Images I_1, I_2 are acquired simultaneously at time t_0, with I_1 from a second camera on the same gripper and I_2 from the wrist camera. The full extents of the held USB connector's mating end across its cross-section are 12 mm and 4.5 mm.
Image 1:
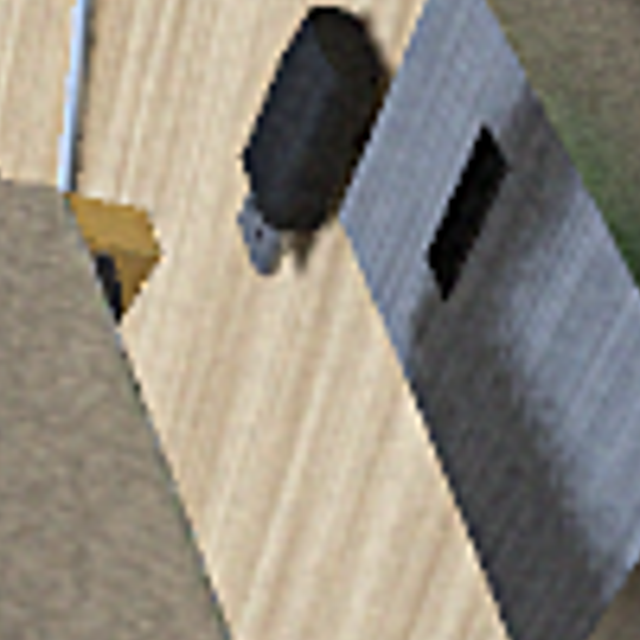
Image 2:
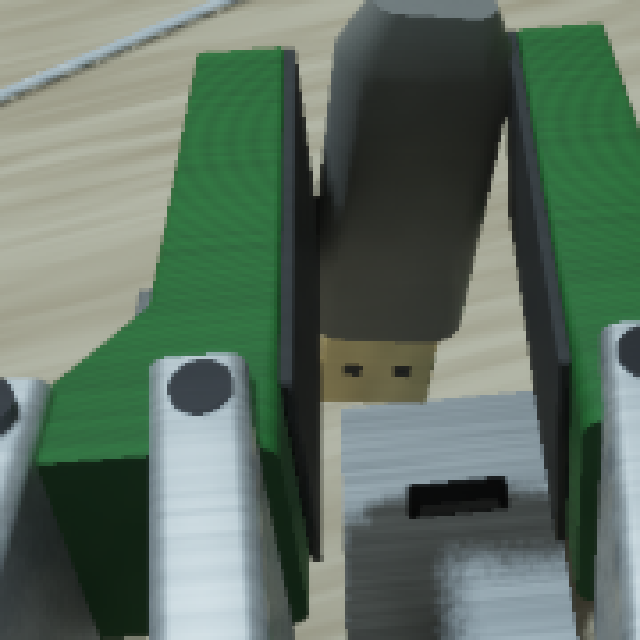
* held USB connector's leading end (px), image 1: [115, 296]
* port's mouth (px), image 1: [465, 213]
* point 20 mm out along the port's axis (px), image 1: [186, 206]
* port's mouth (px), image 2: [457, 497]
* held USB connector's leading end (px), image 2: [370, 387]
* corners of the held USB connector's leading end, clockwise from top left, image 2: [316, 369], [423, 373], [426, 405], [316, 402]
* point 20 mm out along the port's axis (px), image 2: [446, 395]
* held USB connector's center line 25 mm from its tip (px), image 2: [397, 230]
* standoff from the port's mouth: 23 mm
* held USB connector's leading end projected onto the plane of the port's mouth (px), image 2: [389, 502]
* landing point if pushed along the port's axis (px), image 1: [423, 300]
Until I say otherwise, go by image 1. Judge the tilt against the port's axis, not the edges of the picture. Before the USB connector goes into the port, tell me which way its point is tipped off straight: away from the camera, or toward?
Away
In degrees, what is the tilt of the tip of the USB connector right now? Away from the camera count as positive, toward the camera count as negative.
+8°
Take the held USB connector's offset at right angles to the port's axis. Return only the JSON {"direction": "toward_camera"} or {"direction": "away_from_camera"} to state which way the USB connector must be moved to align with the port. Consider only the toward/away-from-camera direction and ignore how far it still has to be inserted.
{"direction": "toward_camera"}
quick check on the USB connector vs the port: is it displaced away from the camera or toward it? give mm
away from the camera, 6 mm
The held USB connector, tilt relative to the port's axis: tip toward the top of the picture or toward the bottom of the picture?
down
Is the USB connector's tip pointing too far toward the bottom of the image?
Yes
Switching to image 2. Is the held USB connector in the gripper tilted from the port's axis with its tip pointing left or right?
left
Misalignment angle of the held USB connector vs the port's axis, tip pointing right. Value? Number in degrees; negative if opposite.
-12
